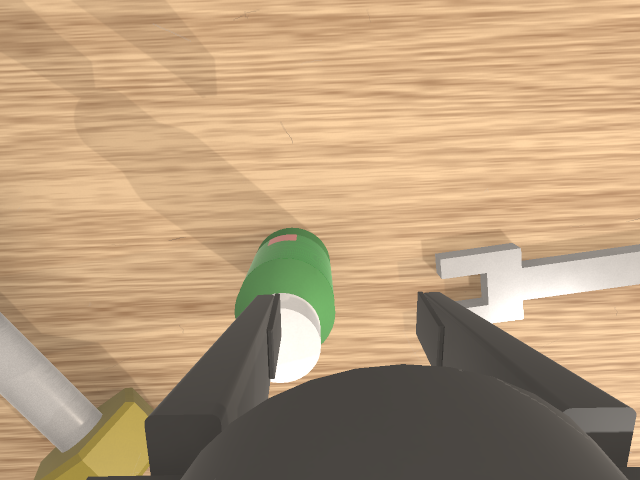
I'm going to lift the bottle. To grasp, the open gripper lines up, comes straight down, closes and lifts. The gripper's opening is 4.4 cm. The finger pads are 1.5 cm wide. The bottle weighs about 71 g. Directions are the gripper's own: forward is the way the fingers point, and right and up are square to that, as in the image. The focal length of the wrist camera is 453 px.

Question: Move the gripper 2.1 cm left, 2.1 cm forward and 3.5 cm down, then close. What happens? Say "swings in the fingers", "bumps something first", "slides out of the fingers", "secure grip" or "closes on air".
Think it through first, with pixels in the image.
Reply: Open fingertips: [233, 376] and [346, 374]
Their height above the table: 7.5 cm
Way in: clear.
The fingers overlap it by 0.1 cm from their tips.
They meet a corner or a slope.
That's too steep for friction to hold.
Answer: slides out of the fingers
